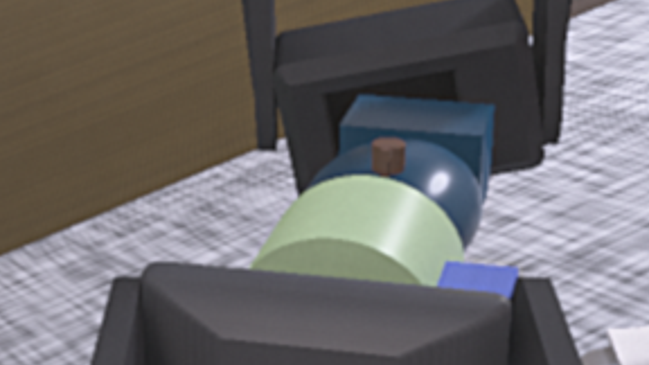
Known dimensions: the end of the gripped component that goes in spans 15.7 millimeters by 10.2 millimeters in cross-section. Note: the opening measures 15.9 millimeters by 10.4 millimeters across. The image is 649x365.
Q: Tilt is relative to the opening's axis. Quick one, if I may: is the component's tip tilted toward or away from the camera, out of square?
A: Away
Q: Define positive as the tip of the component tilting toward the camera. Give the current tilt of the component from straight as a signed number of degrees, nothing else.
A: -5
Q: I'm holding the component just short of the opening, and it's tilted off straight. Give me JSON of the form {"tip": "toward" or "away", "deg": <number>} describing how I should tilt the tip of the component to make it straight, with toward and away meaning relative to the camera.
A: {"tip": "toward", "deg": 5}
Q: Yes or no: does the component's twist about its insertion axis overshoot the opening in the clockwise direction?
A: Yes
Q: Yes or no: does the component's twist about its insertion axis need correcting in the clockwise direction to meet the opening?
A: No
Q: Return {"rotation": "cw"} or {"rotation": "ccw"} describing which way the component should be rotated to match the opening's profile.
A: {"rotation": "ccw"}
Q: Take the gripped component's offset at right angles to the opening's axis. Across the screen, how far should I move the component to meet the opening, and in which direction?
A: 3.1 mm to the left
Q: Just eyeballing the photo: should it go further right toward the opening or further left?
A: It should go further left.
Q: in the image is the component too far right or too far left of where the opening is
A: too far right
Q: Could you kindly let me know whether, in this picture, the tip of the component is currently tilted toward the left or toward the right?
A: The tip is tilted toward the right.
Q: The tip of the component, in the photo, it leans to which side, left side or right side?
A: right
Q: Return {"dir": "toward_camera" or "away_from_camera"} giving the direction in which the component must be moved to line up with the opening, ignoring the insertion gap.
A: {"dir": "away_from_camera"}
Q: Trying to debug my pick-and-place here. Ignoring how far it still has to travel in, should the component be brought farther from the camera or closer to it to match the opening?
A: Farther
